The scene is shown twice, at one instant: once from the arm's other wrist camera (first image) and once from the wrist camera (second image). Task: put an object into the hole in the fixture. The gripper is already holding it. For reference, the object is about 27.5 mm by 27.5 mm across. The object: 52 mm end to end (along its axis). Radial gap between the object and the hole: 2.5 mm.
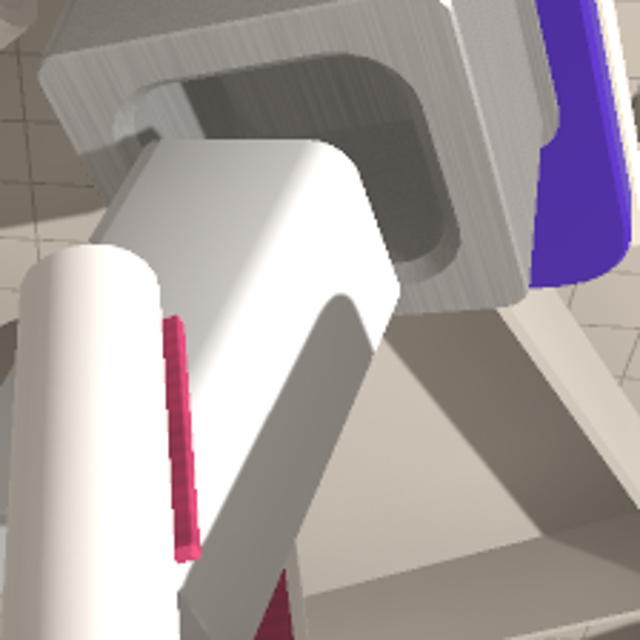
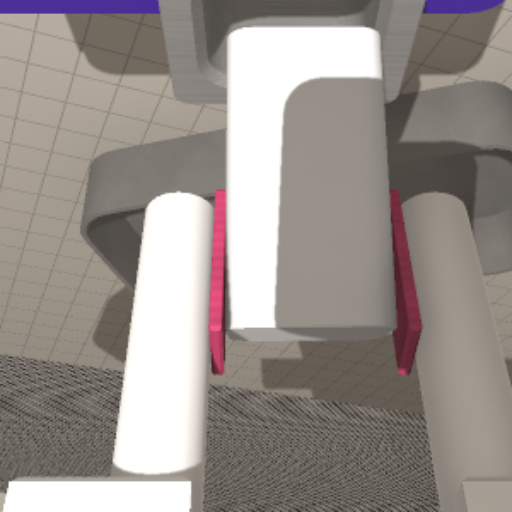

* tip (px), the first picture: (270, 224)
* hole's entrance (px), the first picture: (286, 188)
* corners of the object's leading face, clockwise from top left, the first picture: (130, 138), (346, 137), (409, 309), (209, 293)
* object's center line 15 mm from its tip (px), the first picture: (222, 318)
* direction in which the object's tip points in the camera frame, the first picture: [0.43, -0.75, 0.50]
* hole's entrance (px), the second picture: (289, 37)
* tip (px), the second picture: (300, 58)
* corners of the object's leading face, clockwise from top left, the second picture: (226, 26), (384, 25), (363, 85), (230, 86)
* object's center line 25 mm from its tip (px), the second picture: (304, 185)
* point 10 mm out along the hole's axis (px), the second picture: (291, 80)
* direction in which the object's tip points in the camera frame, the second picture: [-0.01, -0.95, 0.30]
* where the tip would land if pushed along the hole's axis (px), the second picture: (300, 43)
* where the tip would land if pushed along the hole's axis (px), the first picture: (276, 202)
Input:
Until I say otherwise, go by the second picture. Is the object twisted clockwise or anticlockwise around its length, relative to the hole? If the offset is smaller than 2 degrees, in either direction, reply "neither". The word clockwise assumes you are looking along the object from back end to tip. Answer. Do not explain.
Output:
neither
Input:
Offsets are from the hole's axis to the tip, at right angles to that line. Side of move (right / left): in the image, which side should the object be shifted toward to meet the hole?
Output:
Left
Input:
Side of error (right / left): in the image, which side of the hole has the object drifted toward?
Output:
Right
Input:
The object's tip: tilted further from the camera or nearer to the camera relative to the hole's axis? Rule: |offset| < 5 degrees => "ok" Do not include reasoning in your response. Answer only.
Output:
nearer
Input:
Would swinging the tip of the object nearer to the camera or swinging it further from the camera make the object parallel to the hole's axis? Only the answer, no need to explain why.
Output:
further
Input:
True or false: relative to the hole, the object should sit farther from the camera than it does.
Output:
False
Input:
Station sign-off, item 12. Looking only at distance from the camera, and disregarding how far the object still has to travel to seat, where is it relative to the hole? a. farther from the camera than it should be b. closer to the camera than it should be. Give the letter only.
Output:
a
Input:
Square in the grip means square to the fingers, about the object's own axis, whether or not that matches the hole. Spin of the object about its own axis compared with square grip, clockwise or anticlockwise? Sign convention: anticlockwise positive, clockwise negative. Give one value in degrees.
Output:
0
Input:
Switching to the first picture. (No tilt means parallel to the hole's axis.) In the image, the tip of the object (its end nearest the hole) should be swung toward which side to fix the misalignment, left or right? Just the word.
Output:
left
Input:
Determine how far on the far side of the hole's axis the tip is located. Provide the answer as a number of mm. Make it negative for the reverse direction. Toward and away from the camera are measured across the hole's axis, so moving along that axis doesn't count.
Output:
3
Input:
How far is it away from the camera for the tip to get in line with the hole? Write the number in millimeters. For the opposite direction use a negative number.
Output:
-3
